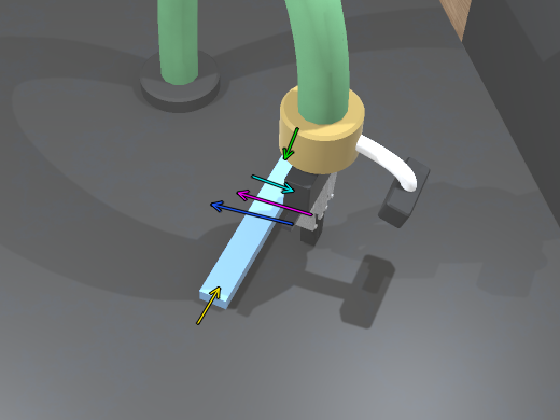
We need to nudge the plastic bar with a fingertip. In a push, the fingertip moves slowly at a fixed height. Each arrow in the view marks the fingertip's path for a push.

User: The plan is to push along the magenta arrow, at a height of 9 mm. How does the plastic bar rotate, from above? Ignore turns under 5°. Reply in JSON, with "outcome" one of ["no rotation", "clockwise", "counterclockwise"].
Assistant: {"outcome": "counterclockwise"}
